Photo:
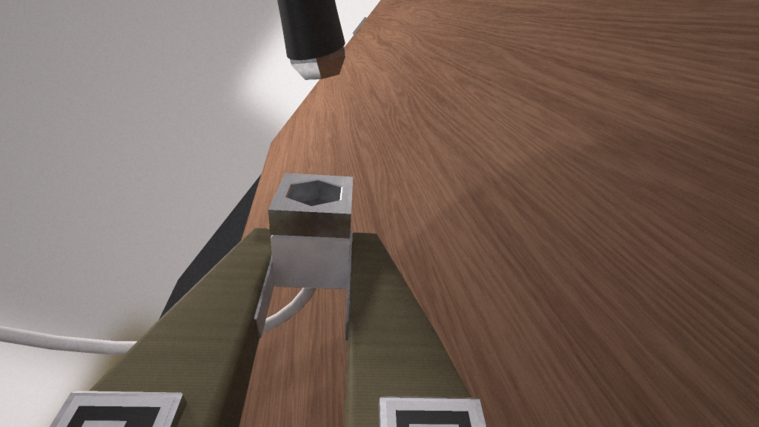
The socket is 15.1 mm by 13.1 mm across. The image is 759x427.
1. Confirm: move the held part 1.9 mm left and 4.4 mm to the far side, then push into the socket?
No. That move goes the wrong way. Tilt the held part's tail end 13° right, pivoting on its tip. Turn it 2° clockwise, as seen from its tail end. Shift the held part 1.9 mm left and 4.4 mm to the near side. Then guide it straight in.
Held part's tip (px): [322, 75]
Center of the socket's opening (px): [315, 191]
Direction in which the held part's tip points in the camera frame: [0.14, 0.84, 0.53]
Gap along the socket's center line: 27.6 mm
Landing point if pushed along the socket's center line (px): [322, 184]
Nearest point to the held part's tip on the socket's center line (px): [314, 78]
